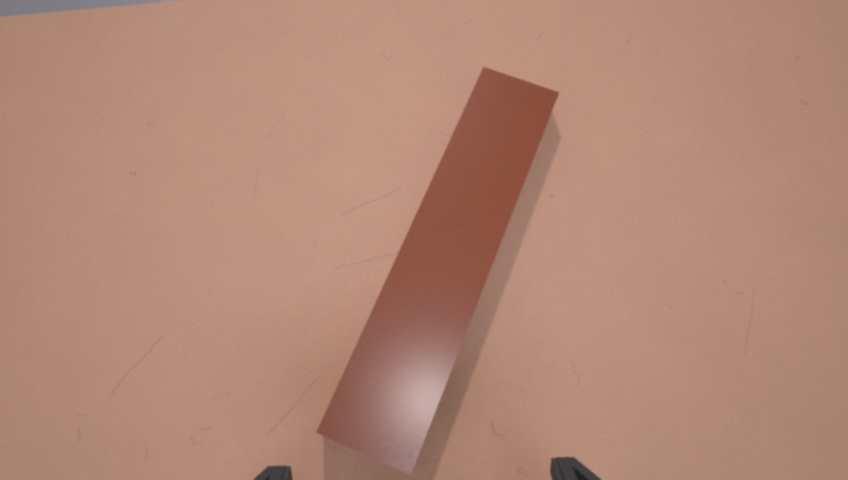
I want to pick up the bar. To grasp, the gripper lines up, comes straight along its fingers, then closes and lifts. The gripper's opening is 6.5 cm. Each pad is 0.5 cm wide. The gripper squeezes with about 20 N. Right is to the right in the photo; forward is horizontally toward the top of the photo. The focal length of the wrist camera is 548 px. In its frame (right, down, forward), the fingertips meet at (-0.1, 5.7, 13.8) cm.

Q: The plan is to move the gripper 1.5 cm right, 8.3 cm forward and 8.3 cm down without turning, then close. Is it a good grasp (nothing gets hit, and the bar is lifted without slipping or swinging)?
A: No

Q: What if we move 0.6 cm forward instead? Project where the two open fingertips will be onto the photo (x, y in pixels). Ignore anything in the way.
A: (294, 445) and (548, 438)
